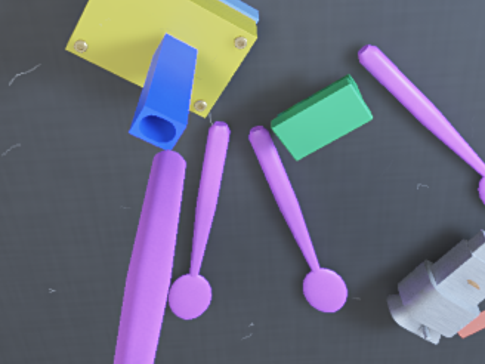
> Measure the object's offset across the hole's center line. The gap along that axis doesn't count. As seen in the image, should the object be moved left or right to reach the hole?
Left
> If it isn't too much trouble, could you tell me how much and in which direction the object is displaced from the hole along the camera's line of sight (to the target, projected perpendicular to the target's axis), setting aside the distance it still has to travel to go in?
10.1 mm away from the camera
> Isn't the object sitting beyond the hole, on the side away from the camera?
Yes
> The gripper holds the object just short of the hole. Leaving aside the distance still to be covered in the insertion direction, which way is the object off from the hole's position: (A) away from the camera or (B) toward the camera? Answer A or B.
A
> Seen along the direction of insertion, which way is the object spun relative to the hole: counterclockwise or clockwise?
It's spun counterclockwise.
